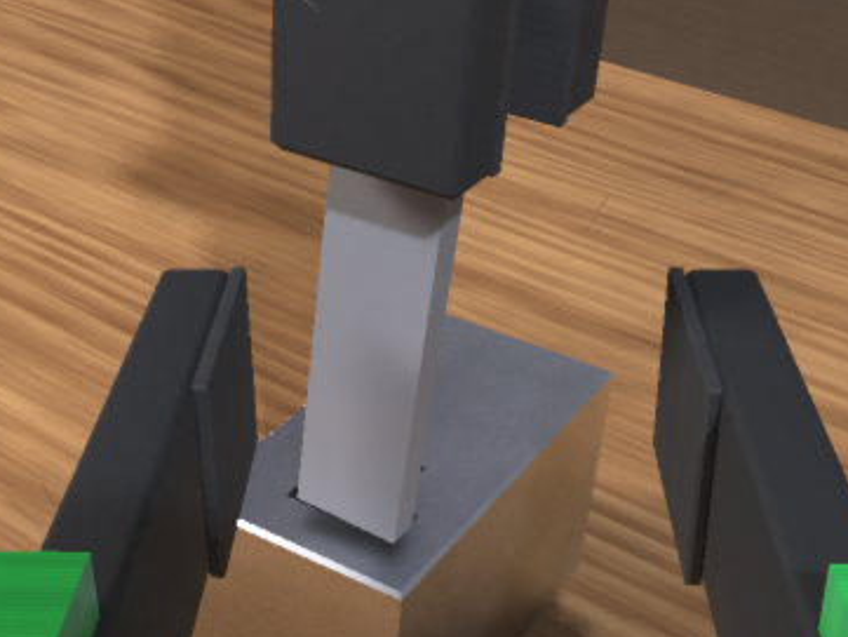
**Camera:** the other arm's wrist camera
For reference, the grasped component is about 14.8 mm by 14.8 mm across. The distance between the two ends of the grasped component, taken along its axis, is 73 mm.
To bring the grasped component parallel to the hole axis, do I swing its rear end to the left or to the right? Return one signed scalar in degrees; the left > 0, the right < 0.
3
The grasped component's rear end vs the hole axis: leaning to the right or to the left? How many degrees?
right, 3°
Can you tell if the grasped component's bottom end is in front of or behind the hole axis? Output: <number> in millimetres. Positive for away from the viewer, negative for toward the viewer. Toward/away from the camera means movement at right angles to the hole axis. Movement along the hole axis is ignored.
-3.7
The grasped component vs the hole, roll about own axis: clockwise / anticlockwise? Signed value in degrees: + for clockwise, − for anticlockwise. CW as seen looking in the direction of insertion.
-1
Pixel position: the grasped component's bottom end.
[373, 496]
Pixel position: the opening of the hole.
[371, 487]
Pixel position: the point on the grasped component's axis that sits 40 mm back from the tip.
[409, 232]
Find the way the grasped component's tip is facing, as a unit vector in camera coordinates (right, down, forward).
[-0.10, 0.81, 0.57]
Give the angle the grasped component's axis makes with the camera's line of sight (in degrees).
52°
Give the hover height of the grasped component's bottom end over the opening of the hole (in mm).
1.3 mm
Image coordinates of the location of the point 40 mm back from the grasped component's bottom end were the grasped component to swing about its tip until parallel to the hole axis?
[392, 227]
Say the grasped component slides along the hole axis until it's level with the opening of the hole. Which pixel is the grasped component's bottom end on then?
[372, 504]
